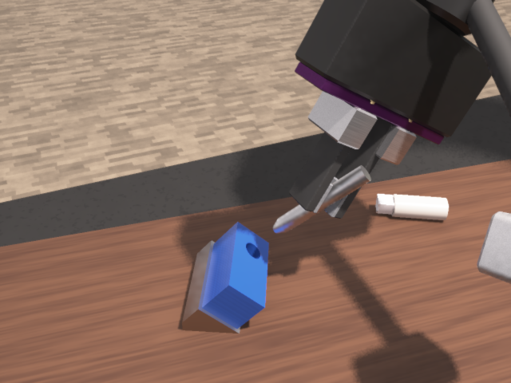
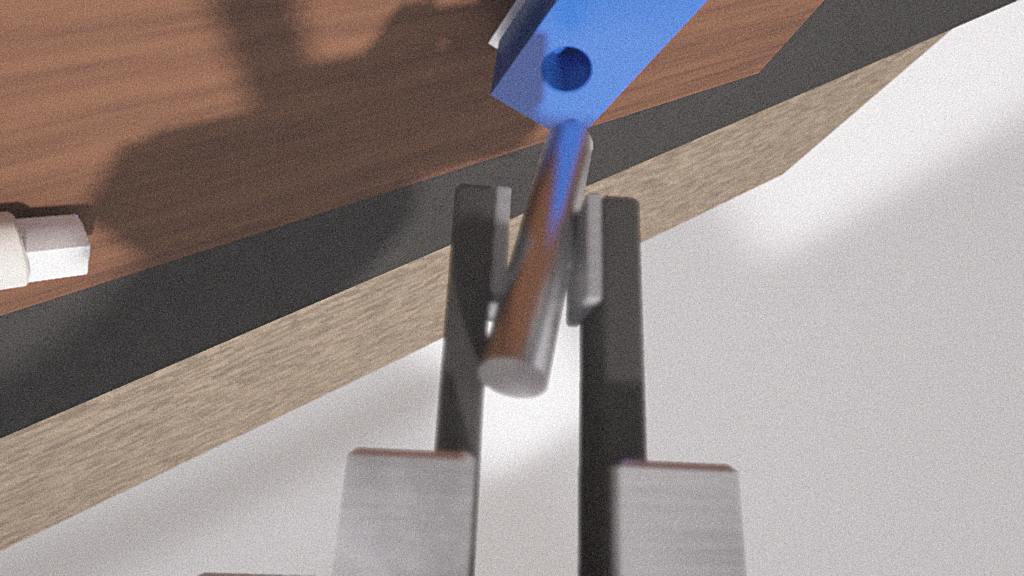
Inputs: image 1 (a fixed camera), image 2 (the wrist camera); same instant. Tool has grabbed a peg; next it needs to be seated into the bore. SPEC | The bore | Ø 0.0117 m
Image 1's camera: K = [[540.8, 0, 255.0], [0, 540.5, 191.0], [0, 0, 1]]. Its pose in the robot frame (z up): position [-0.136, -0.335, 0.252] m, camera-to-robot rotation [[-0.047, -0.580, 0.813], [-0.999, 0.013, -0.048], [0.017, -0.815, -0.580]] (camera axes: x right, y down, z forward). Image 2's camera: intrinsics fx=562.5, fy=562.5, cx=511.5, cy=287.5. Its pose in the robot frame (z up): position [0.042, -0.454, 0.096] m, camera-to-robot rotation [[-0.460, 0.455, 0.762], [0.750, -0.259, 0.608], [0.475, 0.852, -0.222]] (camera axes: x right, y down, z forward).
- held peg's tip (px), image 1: [275, 229]
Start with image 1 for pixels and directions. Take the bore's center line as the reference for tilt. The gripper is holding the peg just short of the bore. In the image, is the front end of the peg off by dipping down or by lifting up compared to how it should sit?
up
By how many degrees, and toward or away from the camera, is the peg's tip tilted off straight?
4.2 degrees, toward the camera.
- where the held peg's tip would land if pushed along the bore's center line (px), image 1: [251, 250]
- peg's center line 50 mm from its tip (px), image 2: [531, 301]
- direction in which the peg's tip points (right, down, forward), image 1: [-0.75, 0.51, 0.42]
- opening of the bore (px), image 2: [566, 70]
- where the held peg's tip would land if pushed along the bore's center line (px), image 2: [572, 71]
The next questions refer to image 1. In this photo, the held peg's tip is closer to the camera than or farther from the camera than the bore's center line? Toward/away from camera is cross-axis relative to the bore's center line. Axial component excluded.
closer
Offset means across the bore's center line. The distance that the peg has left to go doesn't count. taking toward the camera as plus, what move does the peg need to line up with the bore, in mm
-1.2 mm
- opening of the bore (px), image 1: [253, 250]
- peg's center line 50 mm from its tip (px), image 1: [343, 186]
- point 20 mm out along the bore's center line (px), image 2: [565, 122]
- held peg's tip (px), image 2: [572, 129]
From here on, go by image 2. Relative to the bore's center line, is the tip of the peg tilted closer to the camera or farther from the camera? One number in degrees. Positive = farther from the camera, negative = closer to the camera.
5.3
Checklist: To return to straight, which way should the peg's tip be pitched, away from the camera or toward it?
The tip should be pitched 5.3° toward the camera.
